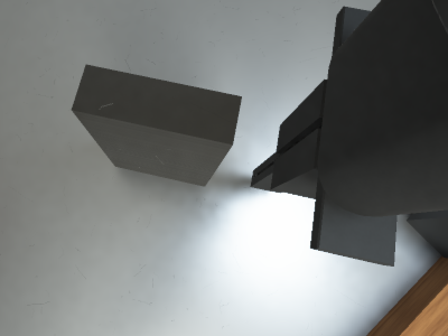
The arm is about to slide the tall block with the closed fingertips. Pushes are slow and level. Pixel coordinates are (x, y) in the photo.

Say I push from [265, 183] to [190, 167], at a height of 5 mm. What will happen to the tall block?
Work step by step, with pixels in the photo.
In the photo, it goes mostly left.
The center of mass is at [160, 141]. Projected to the push's height, it's at [162, 160].
The push's line passes through the center of mass.
Pushing left, through the center of mass, slides it with almost no turn.
Answer: It slides along with almost no turn.
